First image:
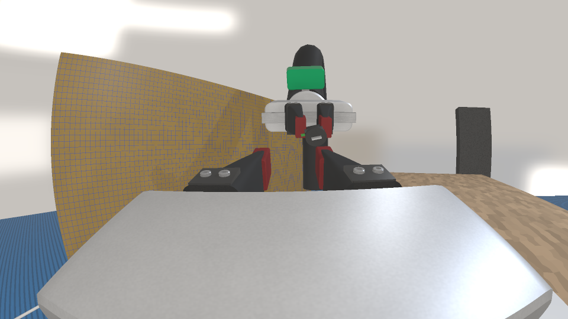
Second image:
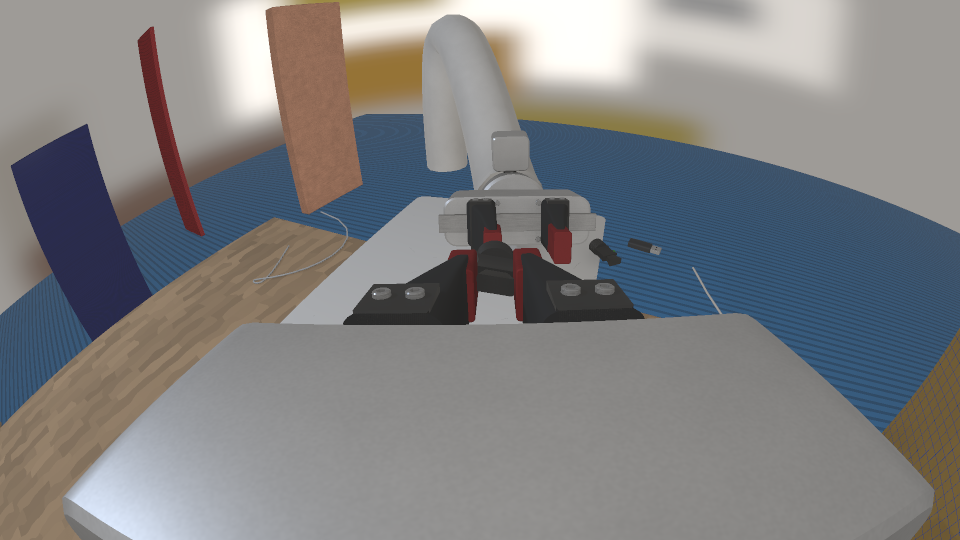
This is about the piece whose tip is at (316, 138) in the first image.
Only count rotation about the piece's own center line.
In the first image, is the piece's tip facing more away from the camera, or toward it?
Toward

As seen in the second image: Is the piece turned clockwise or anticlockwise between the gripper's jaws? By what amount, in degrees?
11 degrees clockwise
